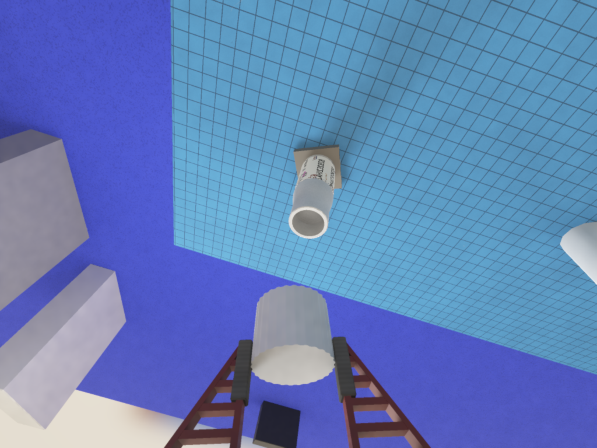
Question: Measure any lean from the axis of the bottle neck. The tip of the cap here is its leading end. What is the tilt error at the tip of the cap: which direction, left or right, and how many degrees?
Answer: Left, 10°
